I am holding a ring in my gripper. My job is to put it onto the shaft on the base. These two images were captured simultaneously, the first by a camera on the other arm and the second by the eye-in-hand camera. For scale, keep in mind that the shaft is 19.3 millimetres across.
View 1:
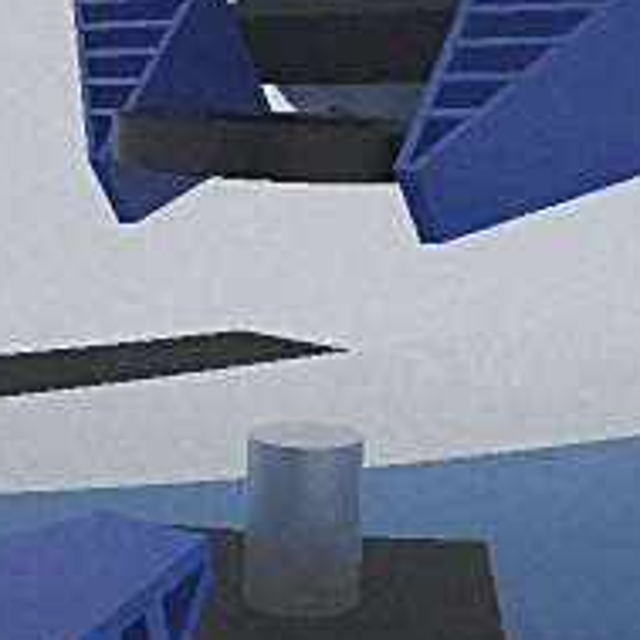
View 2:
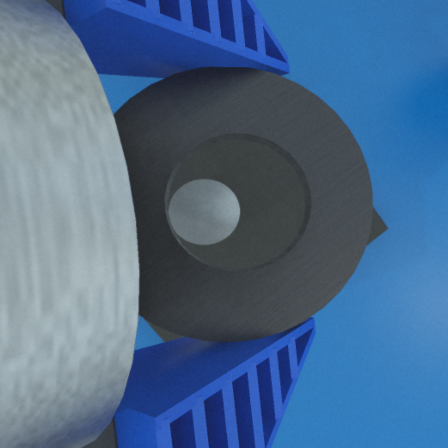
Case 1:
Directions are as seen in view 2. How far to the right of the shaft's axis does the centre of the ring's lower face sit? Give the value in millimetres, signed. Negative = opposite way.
9.3
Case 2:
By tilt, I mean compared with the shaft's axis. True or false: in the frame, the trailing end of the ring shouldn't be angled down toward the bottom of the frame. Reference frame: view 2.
False
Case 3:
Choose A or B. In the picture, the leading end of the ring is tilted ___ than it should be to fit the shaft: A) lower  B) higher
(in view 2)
A
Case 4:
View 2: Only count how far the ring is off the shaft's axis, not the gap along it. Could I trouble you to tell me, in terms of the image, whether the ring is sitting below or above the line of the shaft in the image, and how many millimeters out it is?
Above, 1.8 mm
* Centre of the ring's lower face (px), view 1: (285, 165)
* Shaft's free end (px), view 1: (305, 434)
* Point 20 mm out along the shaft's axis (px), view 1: (309, 315)
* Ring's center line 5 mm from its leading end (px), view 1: (287, 133)
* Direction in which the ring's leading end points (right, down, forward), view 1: [-0.05, 1.00, 0.02]
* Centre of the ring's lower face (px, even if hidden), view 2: (240, 203)
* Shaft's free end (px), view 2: (204, 211)
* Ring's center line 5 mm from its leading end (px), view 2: (241, 202)
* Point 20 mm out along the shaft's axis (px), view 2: (200, 212)
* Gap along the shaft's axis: 44.7 mm
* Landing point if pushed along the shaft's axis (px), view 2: (238, 205)
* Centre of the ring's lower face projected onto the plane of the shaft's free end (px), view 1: (276, 445)
